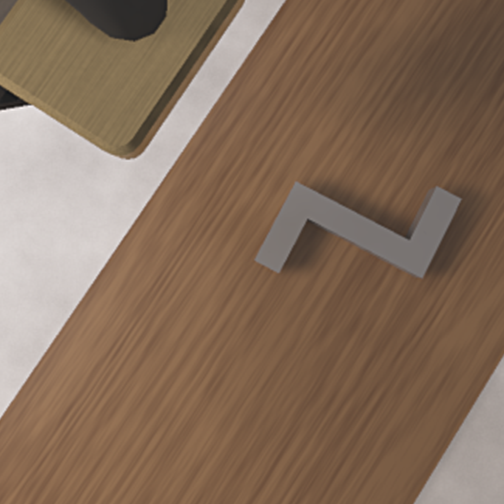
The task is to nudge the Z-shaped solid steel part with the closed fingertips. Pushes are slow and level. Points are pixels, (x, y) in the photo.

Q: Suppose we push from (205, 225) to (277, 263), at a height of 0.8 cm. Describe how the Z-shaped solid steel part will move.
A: It slides, and turns counterclockwise by about 10° (seen from above).
